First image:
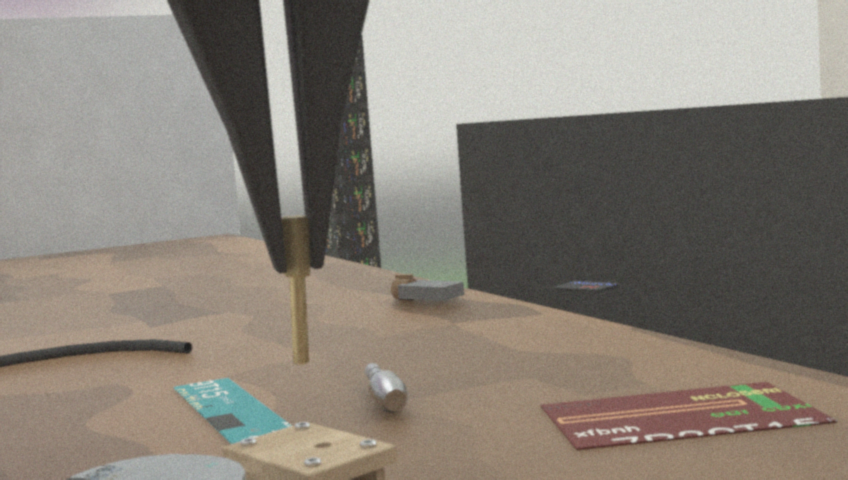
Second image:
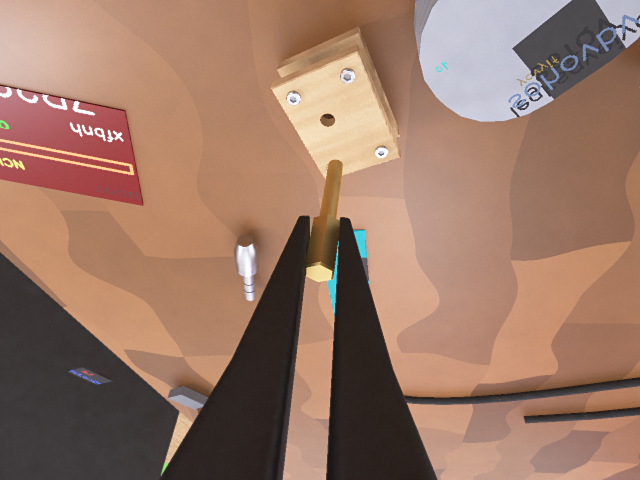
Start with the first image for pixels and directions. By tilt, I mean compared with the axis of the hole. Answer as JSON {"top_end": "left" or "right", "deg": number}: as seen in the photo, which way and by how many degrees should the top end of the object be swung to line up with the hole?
{"top_end": "left", "deg": 2}
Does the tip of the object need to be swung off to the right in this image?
Yes.
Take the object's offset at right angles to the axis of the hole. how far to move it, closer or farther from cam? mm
farther, 1 mm
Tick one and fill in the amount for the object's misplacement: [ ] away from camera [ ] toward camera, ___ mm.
Toward camera, 1 mm
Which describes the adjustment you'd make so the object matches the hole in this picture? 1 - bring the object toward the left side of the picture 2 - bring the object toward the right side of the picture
2
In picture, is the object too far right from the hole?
No
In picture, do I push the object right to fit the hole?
Yes
